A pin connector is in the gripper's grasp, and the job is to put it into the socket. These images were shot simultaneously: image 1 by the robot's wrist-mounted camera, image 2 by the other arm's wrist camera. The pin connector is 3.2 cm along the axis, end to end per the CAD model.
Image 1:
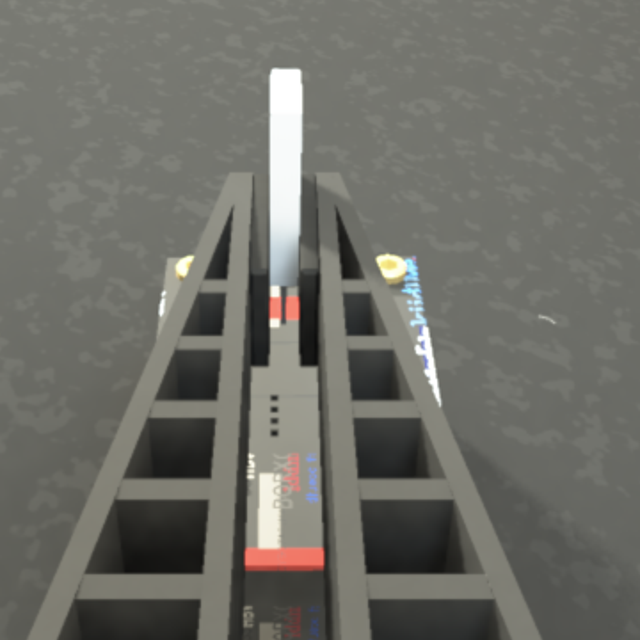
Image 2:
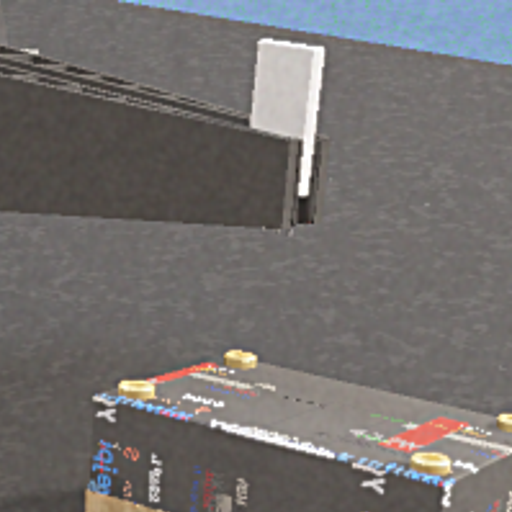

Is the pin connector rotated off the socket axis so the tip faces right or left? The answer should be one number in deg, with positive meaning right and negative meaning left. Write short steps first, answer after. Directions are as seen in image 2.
Tip at (271, 230)
30 mm back along its center line: (290, 57)
If it were straight, that would be at (287, 56)
The difference has a component of 2.9 px right
At about 5.74 px/mm, that's 2.9 / 5.74 = 0.5 mm
Its tail end leans asin(0.5 / 30) = 1° that way, so its tip points left
Answer: -1
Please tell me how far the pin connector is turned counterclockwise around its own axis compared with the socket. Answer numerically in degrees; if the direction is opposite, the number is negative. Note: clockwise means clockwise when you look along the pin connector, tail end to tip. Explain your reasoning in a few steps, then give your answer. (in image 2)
Across its tip, its midline runs from (251, 226) to (290, 235)
Matched to the socket, that would run from (251, 226) to (290, 235)
So it's rolled about 0°
Answer: 0
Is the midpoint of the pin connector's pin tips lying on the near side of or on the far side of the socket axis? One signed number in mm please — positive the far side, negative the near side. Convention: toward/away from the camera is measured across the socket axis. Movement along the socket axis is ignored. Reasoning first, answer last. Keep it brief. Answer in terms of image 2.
Image 2: tip at (271, 230), socket at (303, 401)
Image 1: tip at (283, 304), socket at (274, 414)
Let g be the gap along the axis, d the offset away from image 2's camera, and s the offset to the right in image 2
s ≈ -9.0 mm
In image 2 it looks 30.0 mm out along the axis: 0.97 g + 0.25 d = 30.0
In image 1 it looks 1.3 mm across the axis (right is positive): -0.88 d - 0.48 s = 1.3
Solving: g = 30.0 mm, d = 3.4 mm
Answer: 3.4
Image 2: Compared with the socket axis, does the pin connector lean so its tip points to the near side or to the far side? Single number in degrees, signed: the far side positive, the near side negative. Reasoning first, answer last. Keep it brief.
If it were straight, the pin connector would be seen about 81° from end-on
It's seen about 80° from end-on
Its tail end leans 81 - 80 = 1° to the near side, so its tip points to the far side
Answer: 1
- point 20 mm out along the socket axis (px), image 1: (273, 316)
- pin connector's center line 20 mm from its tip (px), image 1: (285, 177)
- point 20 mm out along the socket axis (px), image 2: (314, 294)
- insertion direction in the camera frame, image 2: [-0.08, 0.92, 0.38]
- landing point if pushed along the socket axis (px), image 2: (256, 392)
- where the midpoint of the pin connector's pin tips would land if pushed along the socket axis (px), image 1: (283, 460)
